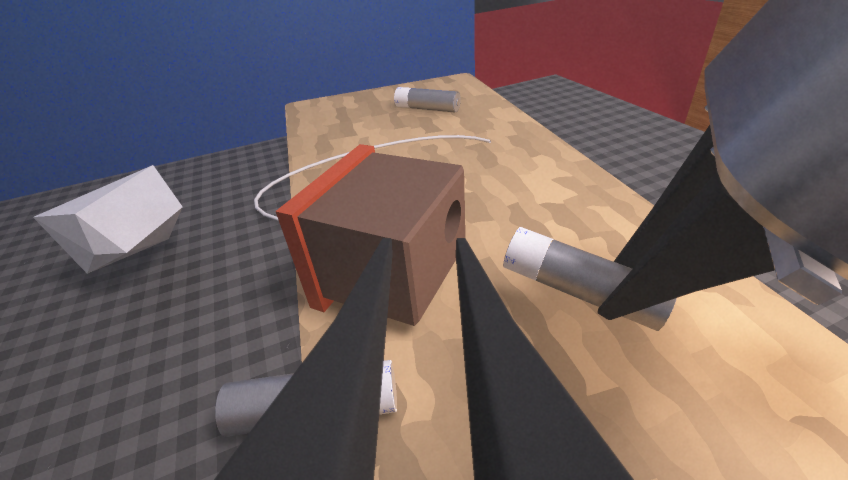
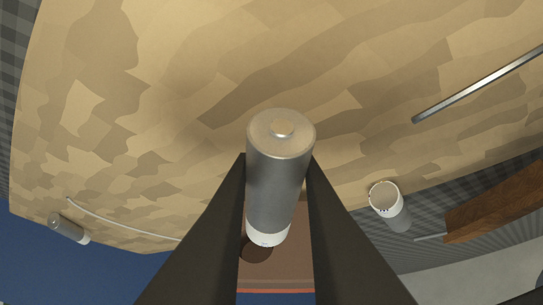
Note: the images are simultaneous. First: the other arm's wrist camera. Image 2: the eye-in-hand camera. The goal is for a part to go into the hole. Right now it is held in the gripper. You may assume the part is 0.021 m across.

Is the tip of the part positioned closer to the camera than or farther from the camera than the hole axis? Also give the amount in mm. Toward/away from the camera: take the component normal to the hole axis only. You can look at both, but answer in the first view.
Closer, 5.4 mm

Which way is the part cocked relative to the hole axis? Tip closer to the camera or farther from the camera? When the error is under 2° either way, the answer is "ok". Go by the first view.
ok

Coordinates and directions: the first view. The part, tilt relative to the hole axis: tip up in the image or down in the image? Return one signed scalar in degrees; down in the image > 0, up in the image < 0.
-10

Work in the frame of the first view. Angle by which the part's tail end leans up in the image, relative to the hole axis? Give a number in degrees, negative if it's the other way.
-10
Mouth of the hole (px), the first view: (453, 221)
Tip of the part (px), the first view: (511, 247)
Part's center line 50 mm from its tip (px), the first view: (618, 289)
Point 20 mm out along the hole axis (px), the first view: (490, 229)
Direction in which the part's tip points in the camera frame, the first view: [-0.87, -0.36, 0.34]
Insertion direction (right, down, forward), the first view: [-0.90, -0.20, 0.38]
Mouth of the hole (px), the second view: (254, 244)
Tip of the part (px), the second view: (267, 227)
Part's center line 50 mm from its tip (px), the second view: (275, 168)
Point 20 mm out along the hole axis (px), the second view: (252, 236)
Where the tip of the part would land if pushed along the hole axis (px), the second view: (268, 242)
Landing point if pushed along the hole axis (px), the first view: (447, 233)
